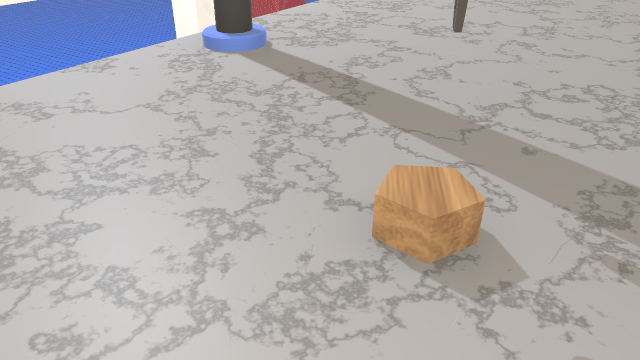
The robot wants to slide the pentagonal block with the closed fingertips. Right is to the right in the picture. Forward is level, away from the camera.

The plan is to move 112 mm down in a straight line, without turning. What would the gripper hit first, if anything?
The table
